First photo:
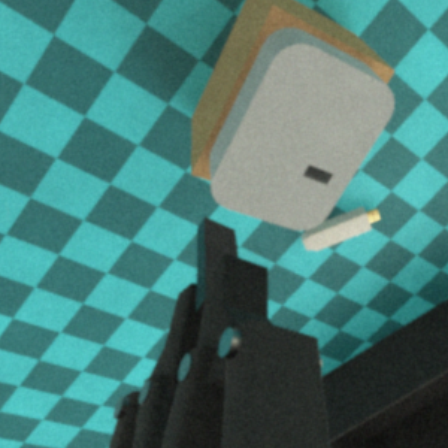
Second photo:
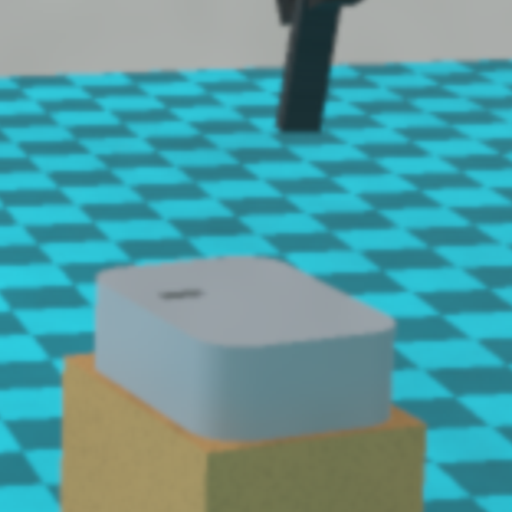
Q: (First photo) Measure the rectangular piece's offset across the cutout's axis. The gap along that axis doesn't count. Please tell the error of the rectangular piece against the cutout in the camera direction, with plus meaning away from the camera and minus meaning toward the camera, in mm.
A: -10.9 mm
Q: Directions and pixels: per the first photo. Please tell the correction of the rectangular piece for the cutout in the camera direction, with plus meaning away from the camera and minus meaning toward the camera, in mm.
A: +10.9 mm
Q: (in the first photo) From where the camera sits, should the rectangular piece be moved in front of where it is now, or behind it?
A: behind
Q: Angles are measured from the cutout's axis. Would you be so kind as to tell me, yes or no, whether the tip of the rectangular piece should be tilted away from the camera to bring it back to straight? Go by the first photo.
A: No
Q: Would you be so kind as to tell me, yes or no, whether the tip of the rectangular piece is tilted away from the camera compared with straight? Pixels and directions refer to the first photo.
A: Yes
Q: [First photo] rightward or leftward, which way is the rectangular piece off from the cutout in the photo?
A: leftward
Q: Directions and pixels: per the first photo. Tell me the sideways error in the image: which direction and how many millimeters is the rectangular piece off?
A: Left, 35.0 mm
